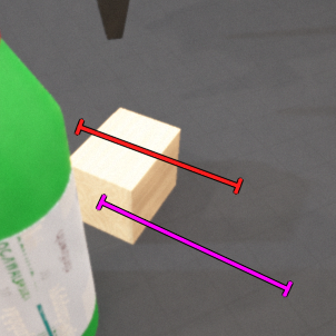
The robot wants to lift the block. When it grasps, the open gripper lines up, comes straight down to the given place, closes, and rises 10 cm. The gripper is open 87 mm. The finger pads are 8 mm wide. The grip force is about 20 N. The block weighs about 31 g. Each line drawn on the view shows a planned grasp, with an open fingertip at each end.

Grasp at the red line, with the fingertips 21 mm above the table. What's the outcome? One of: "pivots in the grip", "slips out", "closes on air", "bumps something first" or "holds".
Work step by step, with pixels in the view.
Open fingertips: (79, 127) and (238, 186)
Way in: clear.
The fingers overlap it by 16 mm from their tips.
Width at the pads: 32 mm
Once gripped, the pads press on it head-on.
Weight: about 31 g
Center of mass: (126, 174), 17 mm horizontally from the middle of where it's gripped
The pads can hold that.
Answer: holds
